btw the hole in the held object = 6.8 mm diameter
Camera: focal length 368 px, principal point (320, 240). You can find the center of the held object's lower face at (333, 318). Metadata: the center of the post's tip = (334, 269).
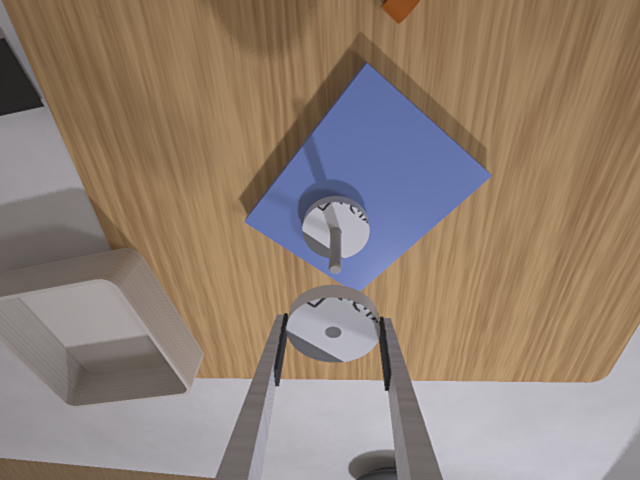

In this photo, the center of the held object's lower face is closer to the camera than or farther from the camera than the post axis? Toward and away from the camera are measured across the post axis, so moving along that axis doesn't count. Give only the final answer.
Farther

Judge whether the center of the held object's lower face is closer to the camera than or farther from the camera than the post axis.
Farther

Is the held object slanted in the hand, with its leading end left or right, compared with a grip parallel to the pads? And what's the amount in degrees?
0 degrees

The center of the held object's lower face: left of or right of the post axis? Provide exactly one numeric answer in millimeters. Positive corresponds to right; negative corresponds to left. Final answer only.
0
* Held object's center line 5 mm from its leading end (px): (333, 327)
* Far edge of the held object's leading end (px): (332, 348)
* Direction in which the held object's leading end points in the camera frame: [0.05, -0.56, 0.83]
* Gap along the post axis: 30 mm
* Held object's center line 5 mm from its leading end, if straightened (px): (333, 327)
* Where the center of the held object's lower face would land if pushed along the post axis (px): (334, 273)
